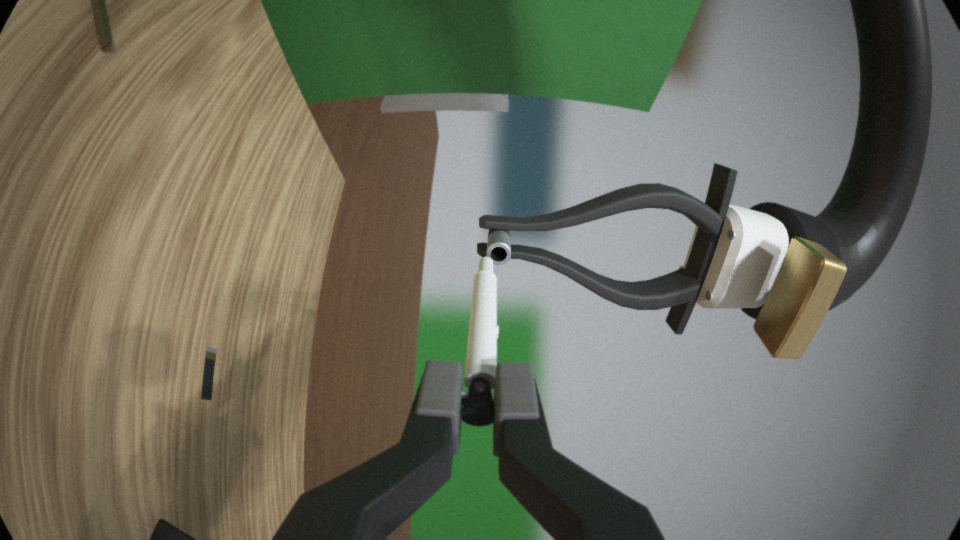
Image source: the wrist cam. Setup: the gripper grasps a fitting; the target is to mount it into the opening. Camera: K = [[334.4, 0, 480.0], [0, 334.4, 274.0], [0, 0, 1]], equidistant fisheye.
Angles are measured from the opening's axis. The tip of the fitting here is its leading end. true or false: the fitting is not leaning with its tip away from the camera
true
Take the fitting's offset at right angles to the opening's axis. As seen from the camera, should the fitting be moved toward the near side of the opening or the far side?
near
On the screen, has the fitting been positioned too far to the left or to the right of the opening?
It has been positioned too far to the left.
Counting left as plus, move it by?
-4.6 mm
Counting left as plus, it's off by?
4.6 mm
